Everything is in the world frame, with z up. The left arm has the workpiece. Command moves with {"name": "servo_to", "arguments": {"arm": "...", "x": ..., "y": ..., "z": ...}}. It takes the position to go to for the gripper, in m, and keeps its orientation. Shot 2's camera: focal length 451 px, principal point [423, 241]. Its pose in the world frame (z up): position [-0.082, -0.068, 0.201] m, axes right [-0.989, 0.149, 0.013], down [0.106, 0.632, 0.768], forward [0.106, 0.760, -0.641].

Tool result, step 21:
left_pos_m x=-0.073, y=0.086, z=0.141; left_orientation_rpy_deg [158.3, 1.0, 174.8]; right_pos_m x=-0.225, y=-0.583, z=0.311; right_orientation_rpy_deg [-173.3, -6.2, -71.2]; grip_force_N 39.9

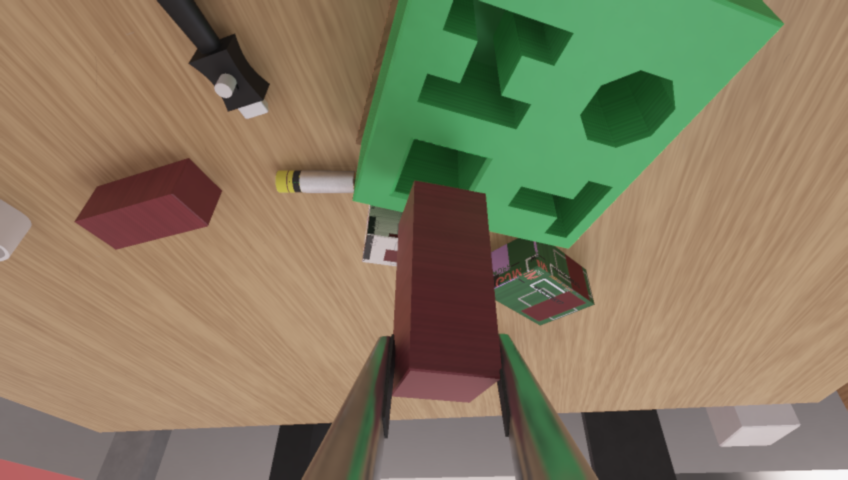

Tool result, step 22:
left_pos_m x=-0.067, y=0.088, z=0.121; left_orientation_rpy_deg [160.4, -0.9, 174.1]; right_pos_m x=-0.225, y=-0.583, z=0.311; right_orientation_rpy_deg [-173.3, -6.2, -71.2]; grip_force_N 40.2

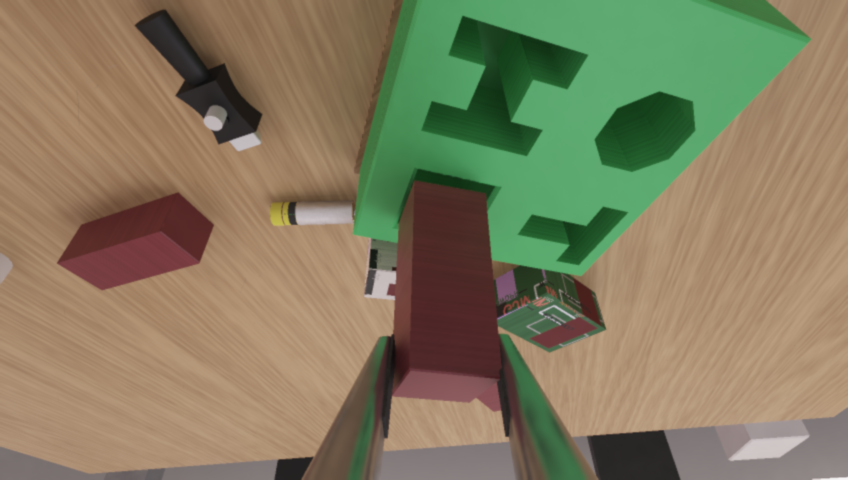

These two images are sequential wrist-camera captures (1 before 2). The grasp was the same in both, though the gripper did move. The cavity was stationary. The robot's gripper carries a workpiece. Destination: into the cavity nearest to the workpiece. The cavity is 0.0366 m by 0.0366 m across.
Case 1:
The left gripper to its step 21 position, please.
{"name": "servo_to", "arguments": {"arm": "left", "x": -0.073, "y": 0.086, "z": 0.141}}
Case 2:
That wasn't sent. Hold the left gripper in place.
{"name": "servo_to", "arguments": {"arm": "left", "x": -0.067, "y": 0.088, "z": 0.121}}
